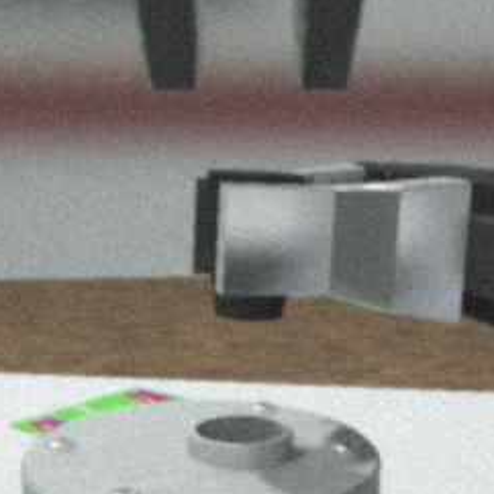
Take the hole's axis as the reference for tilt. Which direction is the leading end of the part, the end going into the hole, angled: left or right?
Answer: left
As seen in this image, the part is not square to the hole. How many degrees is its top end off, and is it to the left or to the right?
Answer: 3 degrees, to the right
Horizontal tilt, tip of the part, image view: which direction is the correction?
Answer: Right
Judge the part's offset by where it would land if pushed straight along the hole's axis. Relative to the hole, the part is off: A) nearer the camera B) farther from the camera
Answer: A
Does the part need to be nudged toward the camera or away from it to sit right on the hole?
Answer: Away from it
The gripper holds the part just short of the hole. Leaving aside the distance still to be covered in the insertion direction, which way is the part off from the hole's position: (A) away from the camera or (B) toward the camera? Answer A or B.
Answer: B
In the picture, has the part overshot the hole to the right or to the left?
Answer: It has overshot to the right.
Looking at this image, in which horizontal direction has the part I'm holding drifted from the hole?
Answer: To the right.
